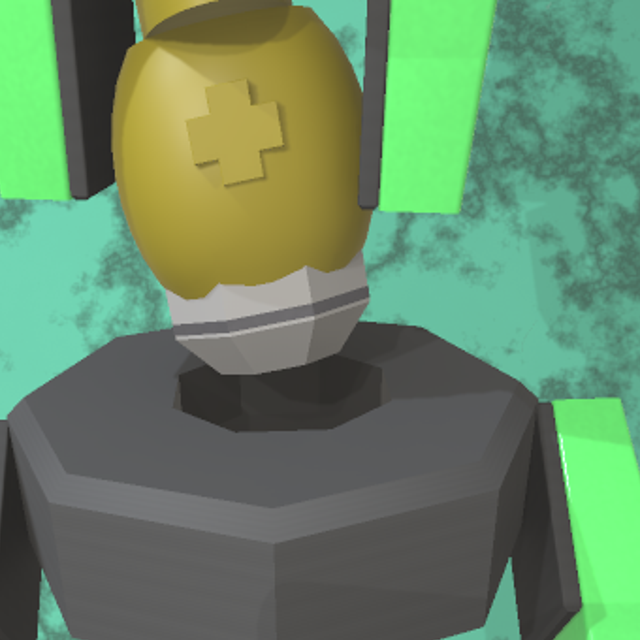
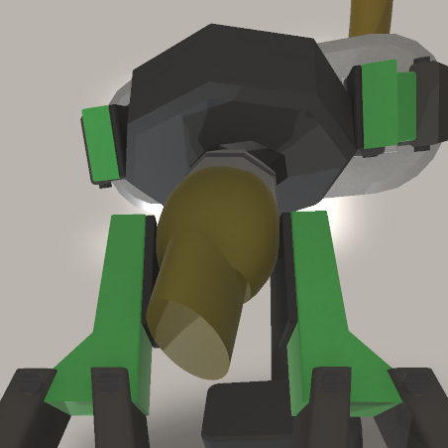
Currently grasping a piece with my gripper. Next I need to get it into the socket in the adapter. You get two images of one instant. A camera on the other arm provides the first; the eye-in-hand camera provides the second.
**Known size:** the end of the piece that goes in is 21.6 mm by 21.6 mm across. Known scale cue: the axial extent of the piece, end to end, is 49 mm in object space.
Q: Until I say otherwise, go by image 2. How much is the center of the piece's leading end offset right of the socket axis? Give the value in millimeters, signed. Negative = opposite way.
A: -0.6

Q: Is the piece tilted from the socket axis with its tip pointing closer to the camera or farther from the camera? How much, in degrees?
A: 10° farther

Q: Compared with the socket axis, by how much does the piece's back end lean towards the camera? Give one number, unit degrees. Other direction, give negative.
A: 10

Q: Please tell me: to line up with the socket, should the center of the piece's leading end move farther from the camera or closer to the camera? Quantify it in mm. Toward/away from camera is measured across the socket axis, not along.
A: 3.7 mm farther

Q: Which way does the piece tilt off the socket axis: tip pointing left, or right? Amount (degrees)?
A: 11° right

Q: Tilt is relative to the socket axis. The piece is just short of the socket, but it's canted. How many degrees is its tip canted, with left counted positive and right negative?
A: -11°

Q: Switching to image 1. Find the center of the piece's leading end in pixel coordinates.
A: (280, 359)

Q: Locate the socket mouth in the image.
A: (281, 387)

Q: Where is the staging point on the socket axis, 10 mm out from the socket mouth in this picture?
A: (279, 299)

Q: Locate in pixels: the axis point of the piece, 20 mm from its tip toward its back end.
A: (246, 176)

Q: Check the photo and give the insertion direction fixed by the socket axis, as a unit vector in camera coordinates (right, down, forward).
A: [0.04, 0.85, 0.53]

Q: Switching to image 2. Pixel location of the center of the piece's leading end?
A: (236, 170)

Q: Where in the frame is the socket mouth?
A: (239, 172)

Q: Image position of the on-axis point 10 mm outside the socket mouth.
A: (239, 206)

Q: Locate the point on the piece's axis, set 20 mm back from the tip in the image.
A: (219, 233)

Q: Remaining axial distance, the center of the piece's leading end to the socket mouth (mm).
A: 1.9 mm

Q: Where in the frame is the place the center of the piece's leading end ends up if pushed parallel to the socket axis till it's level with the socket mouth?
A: (236, 163)

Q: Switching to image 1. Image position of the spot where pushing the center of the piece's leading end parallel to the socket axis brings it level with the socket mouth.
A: (280, 375)
